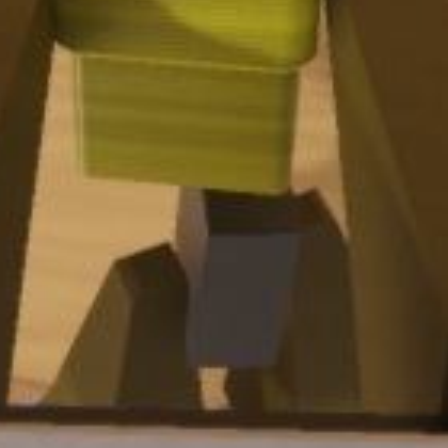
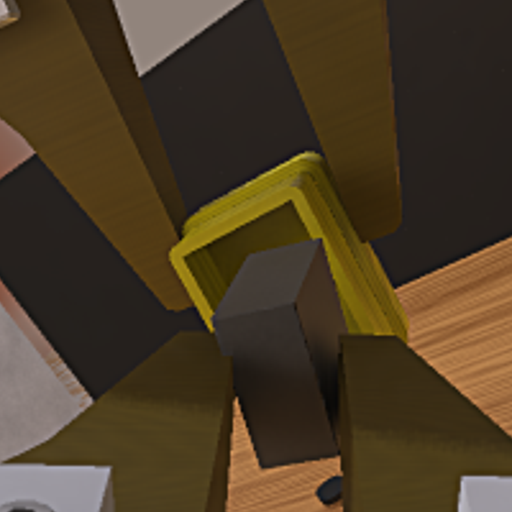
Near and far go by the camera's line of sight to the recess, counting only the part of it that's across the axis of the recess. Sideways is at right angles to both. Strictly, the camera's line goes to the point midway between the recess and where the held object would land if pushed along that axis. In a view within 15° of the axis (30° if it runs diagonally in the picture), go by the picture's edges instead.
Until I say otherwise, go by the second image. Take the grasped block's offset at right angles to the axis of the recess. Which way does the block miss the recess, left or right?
right
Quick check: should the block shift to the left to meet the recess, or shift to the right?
It should shift to the left.
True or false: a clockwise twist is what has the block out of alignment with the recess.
True
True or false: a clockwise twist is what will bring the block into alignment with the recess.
False
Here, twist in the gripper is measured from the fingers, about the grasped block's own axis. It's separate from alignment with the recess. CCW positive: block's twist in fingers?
+17°
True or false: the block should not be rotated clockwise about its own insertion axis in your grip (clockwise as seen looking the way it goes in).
False
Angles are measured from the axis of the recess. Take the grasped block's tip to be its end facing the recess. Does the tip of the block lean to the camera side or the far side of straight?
It leans to the camera side, by 7°.
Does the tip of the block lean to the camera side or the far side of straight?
It leans to the camera side, by 7°.
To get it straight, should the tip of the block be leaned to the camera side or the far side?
Lean it 7° to the far side.
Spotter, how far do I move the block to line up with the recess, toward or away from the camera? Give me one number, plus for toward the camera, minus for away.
-4 mm
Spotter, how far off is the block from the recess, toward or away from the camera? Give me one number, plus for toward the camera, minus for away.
+4 mm
